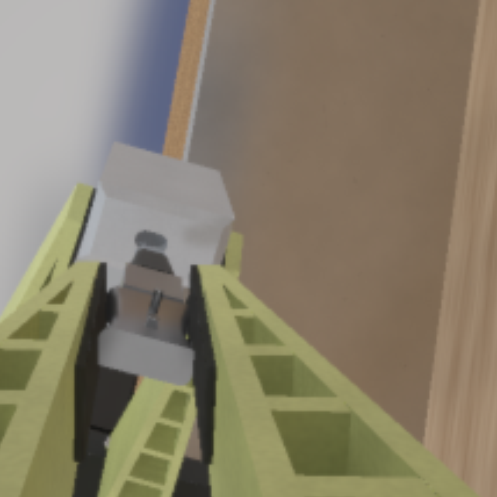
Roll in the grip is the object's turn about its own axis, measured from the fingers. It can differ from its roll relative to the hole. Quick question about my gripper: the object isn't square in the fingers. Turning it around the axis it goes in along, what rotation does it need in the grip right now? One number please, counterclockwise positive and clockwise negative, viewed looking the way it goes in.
14°
